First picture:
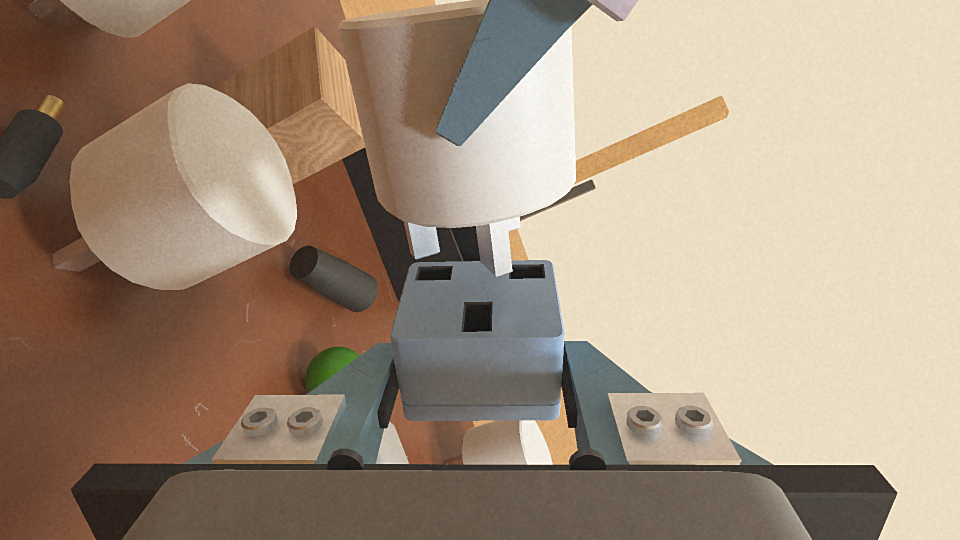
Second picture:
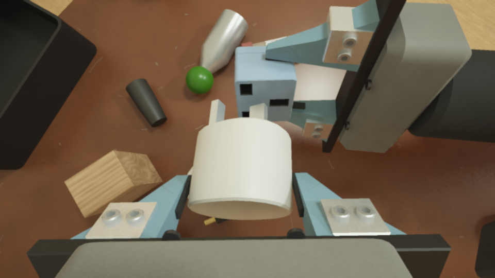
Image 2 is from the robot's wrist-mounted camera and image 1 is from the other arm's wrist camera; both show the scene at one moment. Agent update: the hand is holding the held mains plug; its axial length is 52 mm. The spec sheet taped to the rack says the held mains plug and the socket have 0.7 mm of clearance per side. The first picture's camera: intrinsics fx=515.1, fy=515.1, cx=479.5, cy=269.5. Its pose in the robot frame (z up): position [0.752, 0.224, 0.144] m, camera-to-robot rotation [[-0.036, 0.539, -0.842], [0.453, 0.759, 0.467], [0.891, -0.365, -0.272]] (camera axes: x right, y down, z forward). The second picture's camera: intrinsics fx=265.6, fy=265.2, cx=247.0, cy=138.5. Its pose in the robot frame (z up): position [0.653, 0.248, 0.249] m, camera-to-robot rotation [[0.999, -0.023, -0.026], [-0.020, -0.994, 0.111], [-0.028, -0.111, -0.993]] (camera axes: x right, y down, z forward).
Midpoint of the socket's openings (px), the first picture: (478, 295)
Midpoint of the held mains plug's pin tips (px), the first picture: (482, 255)
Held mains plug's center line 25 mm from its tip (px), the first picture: (468, 151)
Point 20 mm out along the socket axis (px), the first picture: (474, 214)
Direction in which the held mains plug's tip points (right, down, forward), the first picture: [0.12, 0.87, 0.48]
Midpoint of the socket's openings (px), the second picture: (264, 103)
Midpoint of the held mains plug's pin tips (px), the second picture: (245, 109)
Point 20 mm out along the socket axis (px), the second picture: (266, 135)
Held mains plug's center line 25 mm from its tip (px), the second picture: (243, 153)
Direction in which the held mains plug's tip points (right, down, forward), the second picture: [0.05, -0.90, 0.44]
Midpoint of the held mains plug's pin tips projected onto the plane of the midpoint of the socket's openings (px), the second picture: (245, 102)
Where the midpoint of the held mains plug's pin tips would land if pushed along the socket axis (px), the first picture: (483, 270)
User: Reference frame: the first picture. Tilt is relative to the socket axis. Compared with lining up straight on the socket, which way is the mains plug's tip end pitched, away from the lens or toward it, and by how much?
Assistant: Toward the lens, 4°
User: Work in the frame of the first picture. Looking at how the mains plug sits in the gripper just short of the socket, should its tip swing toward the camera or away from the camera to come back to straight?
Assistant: Its tip should swing 4° away from the camera.
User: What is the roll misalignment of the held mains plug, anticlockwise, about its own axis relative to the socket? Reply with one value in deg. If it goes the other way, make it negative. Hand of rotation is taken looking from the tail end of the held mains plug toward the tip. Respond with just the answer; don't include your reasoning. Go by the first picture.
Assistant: 26
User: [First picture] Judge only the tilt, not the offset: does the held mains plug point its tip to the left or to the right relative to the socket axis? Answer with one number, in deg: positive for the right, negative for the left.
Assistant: 4
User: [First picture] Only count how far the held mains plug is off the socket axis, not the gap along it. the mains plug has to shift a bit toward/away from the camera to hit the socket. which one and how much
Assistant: toward, 10.0 mm
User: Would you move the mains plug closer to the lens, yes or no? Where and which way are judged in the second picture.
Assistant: No
